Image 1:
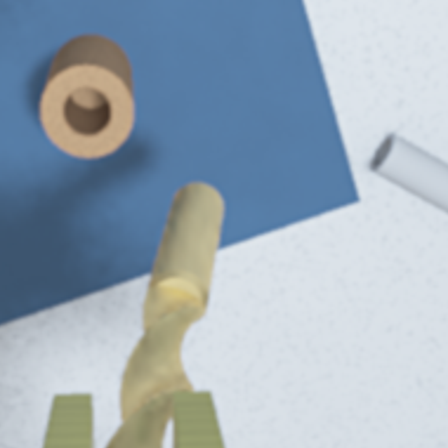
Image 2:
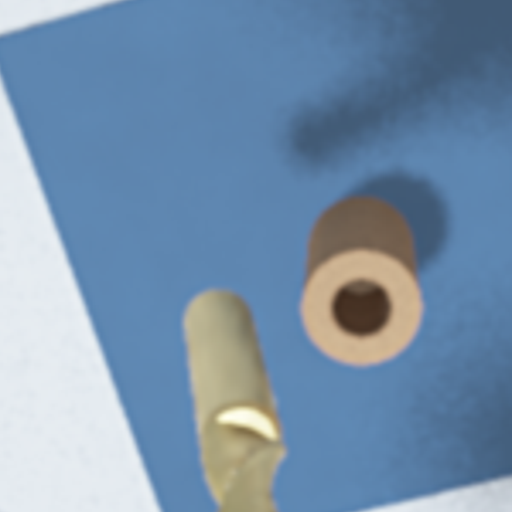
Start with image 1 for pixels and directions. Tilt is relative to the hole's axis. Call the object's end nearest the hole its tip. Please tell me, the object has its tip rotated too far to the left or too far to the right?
Too far to the right.
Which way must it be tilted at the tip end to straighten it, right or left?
left
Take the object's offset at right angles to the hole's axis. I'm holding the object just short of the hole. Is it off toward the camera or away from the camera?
It's off away from the camera.
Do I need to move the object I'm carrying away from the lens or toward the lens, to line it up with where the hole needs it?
I need to move it toward the lens.
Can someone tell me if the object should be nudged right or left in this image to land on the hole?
It should be nudged left.
